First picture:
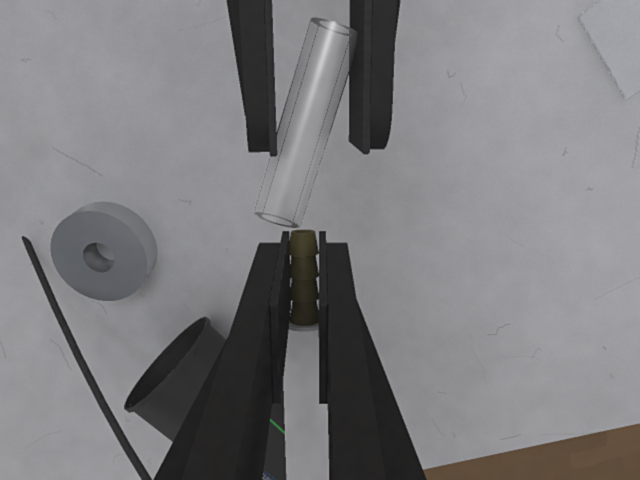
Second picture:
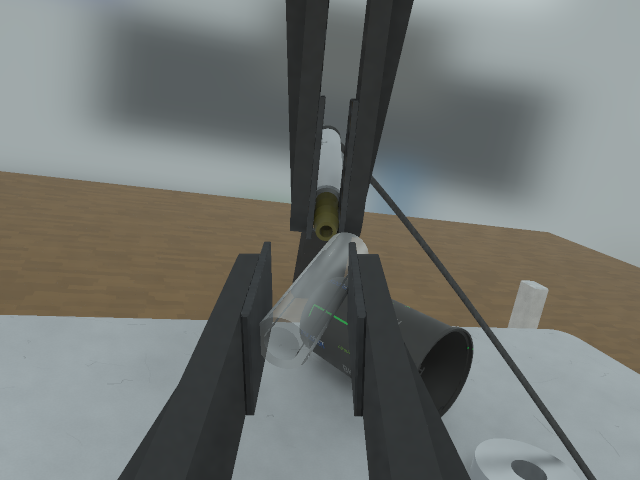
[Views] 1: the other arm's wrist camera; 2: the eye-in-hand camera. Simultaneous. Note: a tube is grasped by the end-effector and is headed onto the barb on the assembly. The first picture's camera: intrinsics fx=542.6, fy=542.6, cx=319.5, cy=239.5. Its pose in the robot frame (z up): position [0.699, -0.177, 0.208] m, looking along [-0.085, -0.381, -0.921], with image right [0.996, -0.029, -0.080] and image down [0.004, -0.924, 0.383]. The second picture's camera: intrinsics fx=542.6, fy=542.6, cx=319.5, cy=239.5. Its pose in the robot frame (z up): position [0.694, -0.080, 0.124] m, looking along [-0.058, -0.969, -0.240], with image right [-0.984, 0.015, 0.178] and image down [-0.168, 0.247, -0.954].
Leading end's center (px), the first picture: [277, 219]
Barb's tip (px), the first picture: [303, 231]
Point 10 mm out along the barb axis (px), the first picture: [302, 188]
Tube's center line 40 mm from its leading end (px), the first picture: [327, 53]
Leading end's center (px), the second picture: [347, 252]
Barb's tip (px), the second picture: [326, 231]
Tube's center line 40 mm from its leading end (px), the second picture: [292, 328]
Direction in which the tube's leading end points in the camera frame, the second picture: [0.33, -0.38, 0.86]
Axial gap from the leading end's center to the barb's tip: 2.0 mm
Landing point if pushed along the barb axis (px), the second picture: [347, 249]
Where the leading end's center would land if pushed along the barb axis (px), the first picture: [277, 228]
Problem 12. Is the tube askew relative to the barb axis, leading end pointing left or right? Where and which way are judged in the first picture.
Left
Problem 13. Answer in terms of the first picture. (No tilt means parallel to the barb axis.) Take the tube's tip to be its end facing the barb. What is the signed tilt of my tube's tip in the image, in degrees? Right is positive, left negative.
-18°
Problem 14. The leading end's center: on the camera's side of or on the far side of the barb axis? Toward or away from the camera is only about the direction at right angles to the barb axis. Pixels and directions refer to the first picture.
Far side
